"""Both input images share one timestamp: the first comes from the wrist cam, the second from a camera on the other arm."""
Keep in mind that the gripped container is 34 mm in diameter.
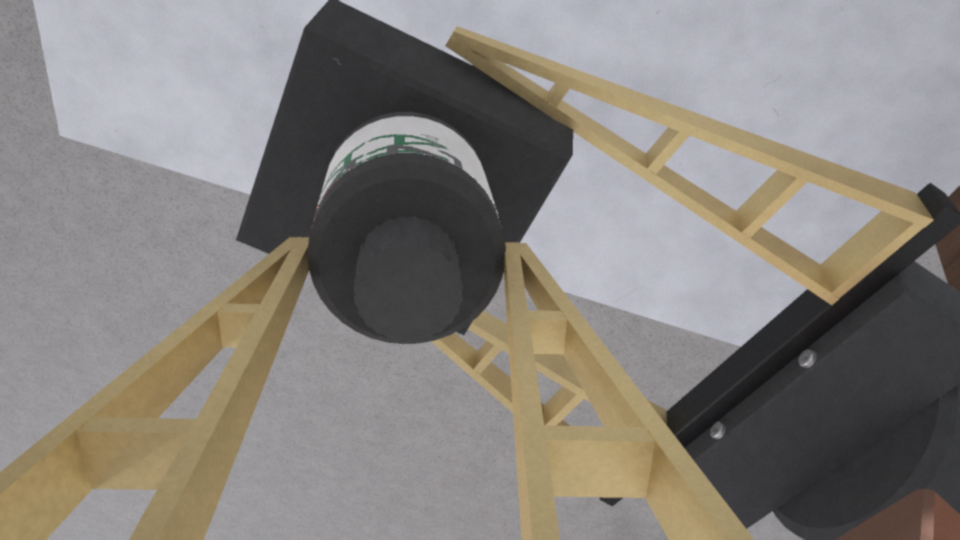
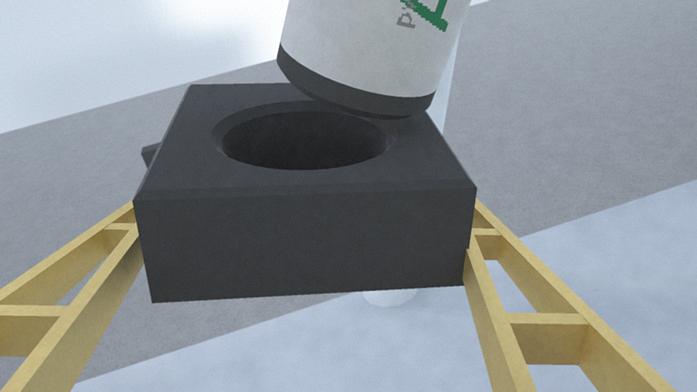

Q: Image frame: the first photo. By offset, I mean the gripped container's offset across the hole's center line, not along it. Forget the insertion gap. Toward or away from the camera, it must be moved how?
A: Away from the camera
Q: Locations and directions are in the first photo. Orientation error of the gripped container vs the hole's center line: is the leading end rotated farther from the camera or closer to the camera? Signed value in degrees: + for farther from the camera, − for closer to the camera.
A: +14
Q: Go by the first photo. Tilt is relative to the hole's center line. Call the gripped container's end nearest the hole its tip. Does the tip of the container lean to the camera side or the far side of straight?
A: It leans to the far side, by 14°.
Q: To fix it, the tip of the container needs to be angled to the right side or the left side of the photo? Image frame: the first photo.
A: It needs to be angled to the right side.
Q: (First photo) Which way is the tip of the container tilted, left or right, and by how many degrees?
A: Left, 7 degrees
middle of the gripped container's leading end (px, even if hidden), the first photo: (406, 187)
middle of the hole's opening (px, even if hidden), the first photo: (411, 210)
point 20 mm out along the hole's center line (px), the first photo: (394, 259)
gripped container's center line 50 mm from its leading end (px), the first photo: (408, 288)
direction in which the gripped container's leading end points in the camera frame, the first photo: [-0.10, -0.41, 0.91]
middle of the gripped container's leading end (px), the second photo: (352, 85)
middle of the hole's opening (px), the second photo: (305, 130)
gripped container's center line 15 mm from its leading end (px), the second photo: (373, 17)
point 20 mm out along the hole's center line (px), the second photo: (302, 35)
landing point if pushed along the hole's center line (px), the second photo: (352, 123)
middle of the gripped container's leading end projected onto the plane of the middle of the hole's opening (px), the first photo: (413, 169)
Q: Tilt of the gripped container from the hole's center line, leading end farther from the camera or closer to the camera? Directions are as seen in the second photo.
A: farther
